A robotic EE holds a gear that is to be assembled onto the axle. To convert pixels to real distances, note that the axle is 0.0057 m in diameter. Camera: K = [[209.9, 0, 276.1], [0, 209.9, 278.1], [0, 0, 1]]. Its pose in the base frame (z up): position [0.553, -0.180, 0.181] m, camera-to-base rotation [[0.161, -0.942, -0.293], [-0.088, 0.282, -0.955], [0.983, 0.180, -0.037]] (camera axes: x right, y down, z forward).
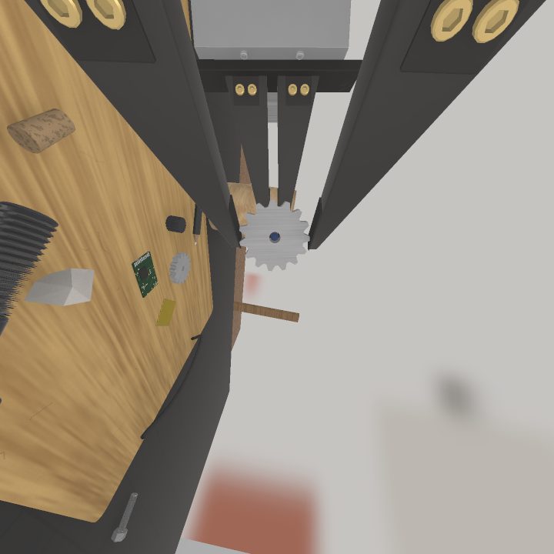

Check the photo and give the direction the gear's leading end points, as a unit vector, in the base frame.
[0.07, -0.99, -0.15]
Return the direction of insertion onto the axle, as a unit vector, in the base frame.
[0.00, -0.99, -0.11]
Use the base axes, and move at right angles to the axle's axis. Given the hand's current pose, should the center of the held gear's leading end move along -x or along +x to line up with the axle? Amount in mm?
3.9 mm -x
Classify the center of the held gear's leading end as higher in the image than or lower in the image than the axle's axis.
Higher
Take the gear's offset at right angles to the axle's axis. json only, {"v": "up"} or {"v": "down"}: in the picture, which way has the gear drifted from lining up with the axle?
{"v": "up"}
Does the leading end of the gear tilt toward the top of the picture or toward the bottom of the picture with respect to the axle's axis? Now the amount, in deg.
4 deg up
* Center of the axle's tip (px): x=274, y=237
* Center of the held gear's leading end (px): x=274, y=235
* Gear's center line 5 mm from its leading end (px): x=274, y=236
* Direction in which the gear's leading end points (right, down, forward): [-0.05, -0.37, 0.93]
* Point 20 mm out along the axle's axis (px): x=275, y=241
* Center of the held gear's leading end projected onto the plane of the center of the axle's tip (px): x=273, y=232
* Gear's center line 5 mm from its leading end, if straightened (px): x=274, y=236
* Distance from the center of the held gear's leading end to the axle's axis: 4.0 mm
